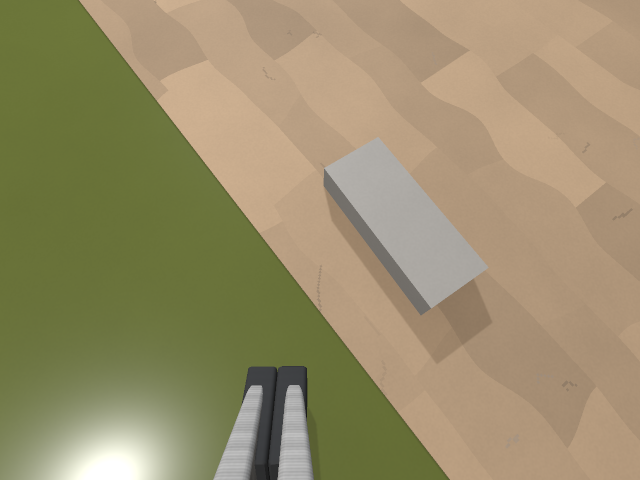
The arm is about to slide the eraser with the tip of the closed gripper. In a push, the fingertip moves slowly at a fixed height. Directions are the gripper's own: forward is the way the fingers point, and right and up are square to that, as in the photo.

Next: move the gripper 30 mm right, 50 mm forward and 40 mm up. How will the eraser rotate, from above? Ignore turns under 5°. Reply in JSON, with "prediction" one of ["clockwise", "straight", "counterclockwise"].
{"prediction": "clockwise"}

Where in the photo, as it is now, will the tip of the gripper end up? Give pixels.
[378, 165]
